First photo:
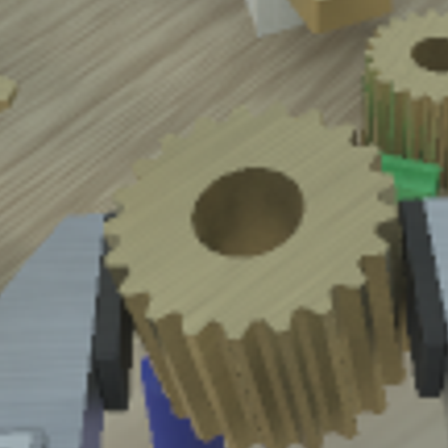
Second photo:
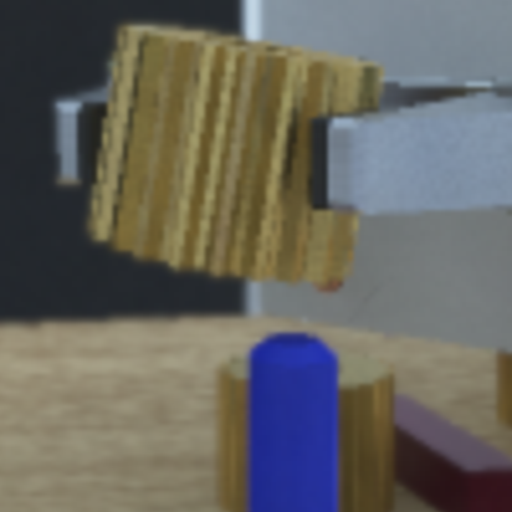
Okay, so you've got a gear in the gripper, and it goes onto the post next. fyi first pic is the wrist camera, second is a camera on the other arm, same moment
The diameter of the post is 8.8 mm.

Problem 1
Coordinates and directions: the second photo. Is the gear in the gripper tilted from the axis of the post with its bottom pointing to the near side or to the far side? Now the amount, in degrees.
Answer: Far side, 1°
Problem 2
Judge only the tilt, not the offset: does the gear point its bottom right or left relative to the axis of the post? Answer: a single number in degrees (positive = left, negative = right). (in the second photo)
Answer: 9
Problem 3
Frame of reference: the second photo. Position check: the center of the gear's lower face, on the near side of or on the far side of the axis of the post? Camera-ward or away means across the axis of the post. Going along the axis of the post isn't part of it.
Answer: Far side
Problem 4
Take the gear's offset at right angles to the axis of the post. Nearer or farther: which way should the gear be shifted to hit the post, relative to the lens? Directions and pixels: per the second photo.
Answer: Nearer
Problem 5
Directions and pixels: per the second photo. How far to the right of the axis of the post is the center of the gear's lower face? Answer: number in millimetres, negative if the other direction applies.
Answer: -7.5
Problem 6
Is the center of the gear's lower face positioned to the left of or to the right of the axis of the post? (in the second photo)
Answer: Left
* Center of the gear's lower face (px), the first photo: (283,341)
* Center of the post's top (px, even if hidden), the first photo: (177,358)
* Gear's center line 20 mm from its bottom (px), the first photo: (251,224)
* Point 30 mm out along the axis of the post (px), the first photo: (151,164)
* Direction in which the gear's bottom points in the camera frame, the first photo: [0.16, 0.66, 0.74]
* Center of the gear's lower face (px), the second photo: (218,250)
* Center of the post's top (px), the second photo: (292,338)
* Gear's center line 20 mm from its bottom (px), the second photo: (248,64)
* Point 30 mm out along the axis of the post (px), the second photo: (292,37)
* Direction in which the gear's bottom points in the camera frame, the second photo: [-0.15, 0.98, 0.10]
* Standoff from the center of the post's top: 7.1 mm
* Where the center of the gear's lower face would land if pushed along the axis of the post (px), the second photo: (218,317)
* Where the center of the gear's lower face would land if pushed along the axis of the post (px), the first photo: (285,381)
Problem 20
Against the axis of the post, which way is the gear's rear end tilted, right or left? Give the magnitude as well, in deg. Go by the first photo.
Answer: Left, 8°
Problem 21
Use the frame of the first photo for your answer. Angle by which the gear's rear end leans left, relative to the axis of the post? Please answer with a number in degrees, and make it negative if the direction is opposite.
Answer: 8
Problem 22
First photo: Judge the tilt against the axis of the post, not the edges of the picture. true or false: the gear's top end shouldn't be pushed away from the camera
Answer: false
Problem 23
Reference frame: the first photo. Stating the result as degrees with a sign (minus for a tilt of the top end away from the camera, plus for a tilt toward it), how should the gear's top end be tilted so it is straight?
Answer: -4°
